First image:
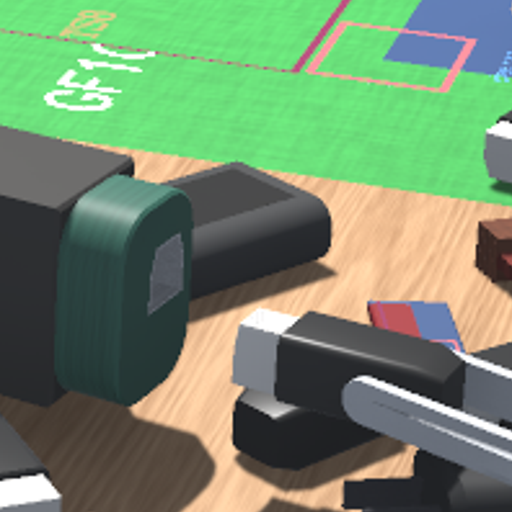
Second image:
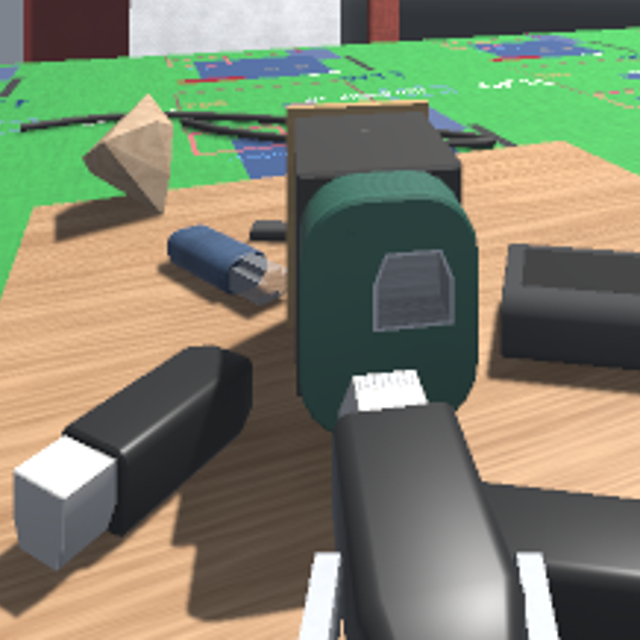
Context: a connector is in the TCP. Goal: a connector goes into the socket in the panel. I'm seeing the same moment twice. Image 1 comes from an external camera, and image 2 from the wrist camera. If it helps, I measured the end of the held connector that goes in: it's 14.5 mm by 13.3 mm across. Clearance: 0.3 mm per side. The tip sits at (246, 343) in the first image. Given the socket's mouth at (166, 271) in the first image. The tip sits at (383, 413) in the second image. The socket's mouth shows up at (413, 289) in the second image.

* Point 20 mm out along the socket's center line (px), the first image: (247, 292)
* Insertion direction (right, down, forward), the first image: [-0.86, -0.16, 0.49]
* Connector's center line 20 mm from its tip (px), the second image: (405, 507)
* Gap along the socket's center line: 24.7 mm
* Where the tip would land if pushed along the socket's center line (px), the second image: (367, 332)
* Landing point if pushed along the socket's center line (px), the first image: (146, 316)
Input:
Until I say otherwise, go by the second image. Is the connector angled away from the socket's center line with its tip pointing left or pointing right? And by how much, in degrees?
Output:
1 degree left
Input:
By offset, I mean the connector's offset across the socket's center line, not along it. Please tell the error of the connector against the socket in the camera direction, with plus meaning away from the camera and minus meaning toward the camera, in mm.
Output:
+4.8 mm
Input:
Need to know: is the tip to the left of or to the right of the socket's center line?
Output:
Left
